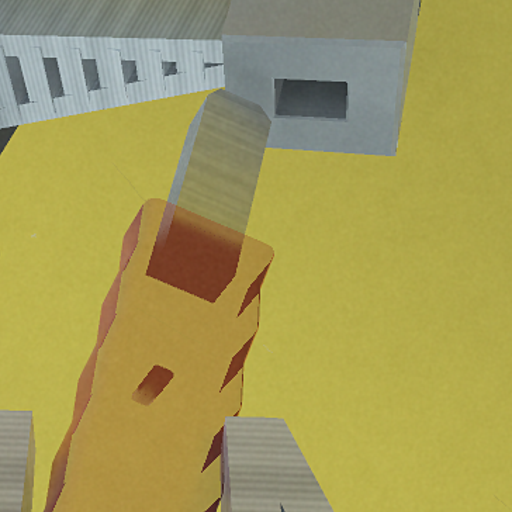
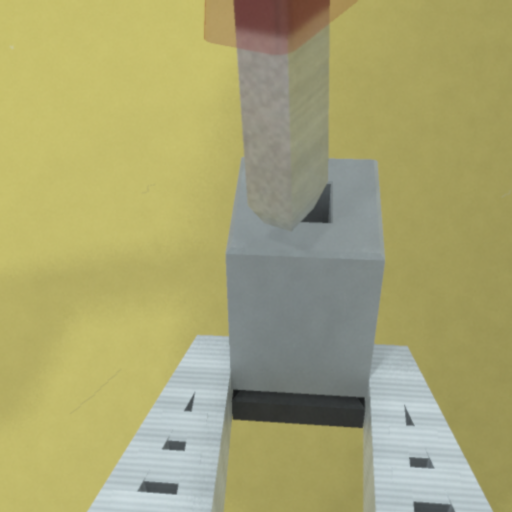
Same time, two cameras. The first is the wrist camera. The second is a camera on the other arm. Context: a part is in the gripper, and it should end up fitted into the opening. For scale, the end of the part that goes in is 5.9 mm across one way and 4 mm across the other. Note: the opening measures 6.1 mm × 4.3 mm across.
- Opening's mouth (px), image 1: (310, 100)
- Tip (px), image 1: (234, 106)
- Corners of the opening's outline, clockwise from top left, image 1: (274, 80), (347, 83), (345, 120), (274, 116)
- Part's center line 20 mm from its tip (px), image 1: (188, 280)
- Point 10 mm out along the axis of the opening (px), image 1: (290, 185)
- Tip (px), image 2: (289, 215)
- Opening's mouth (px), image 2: (306, 200)
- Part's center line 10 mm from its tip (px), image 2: (285, 103)
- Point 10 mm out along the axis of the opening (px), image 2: (311, 99)
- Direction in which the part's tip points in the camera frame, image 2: [0.09, 0.77, 0.64]
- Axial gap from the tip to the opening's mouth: 3 mm
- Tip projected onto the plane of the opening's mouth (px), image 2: (288, 241)
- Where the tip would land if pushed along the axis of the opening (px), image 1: (240, 84)
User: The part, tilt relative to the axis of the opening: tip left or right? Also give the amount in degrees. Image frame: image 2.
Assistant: 3° right
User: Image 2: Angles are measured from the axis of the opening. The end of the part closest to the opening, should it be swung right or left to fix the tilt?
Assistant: It should be swung left.
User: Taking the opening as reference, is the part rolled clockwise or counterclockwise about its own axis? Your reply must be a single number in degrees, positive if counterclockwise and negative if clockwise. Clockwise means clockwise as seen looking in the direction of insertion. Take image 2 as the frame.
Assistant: -27
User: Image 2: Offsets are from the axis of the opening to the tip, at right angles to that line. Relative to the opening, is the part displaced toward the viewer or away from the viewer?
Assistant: Toward the viewer
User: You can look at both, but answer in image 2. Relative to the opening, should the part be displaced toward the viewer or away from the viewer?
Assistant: Away from the viewer
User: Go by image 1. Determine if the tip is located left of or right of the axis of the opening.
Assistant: Left
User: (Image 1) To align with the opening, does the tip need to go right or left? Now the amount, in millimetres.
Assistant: 6 mm right
